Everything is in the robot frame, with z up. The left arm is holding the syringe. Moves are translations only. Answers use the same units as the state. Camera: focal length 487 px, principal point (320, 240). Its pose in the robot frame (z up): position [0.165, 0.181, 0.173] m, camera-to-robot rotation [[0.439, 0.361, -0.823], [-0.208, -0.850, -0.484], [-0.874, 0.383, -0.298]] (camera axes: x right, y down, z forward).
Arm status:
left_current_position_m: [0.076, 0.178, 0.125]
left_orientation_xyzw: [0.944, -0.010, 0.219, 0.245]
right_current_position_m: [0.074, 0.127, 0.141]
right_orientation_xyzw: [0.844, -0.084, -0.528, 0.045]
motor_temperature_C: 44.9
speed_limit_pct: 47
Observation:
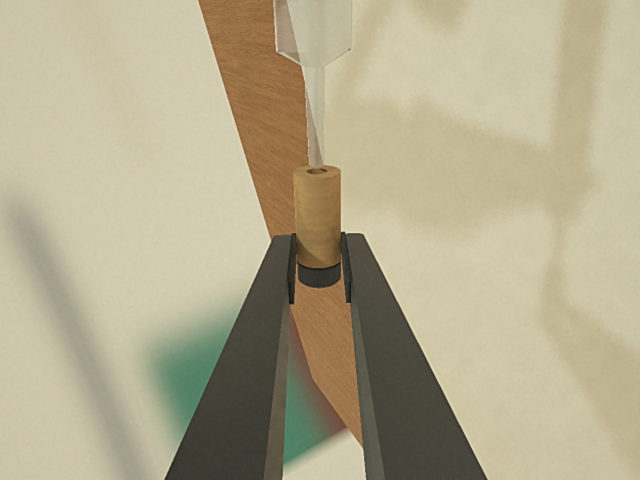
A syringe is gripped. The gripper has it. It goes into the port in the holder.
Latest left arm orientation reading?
[0.944, -0.010, 0.219, 0.245]
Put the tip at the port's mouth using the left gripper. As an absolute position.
[0.076, 0.177, 0.125]
